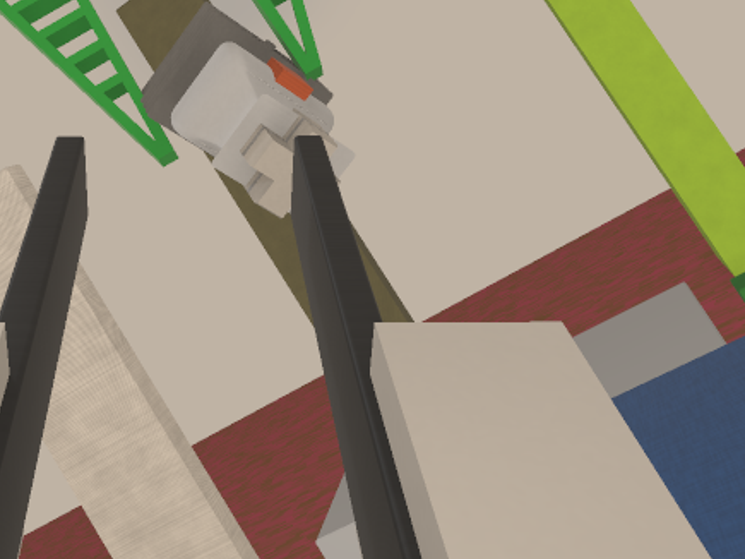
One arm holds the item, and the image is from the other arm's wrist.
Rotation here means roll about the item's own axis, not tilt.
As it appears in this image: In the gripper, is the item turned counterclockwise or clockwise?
Counterclockwise
